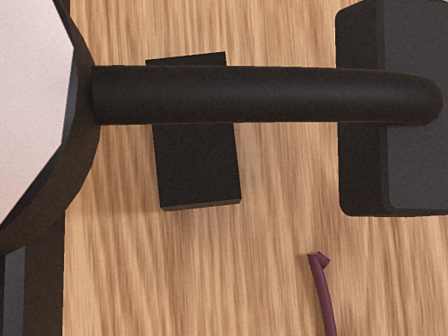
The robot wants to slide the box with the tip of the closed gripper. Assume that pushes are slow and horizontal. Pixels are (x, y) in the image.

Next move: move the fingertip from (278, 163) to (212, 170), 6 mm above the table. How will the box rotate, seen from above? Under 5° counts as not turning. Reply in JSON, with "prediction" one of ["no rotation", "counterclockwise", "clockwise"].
{"prediction": "clockwise"}
